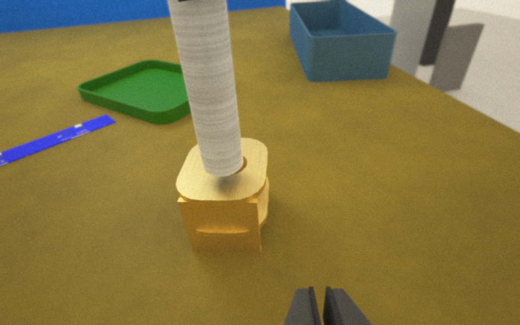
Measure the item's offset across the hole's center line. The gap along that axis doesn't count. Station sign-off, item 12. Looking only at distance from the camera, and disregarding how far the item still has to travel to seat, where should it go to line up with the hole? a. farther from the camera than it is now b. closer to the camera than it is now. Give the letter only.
a
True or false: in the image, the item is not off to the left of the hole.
False
